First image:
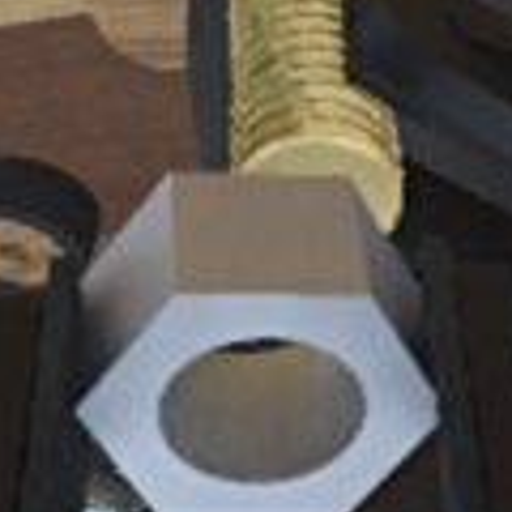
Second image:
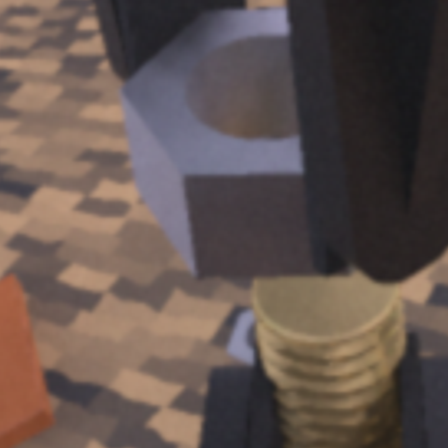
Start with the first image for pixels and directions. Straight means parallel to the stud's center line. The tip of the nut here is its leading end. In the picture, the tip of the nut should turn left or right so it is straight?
right

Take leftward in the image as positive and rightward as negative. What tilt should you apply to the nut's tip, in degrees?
-3.8°

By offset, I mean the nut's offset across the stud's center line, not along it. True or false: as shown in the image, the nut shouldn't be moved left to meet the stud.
True

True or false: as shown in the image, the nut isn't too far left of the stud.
False

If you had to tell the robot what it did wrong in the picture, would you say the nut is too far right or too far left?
I'd say it's too far left.
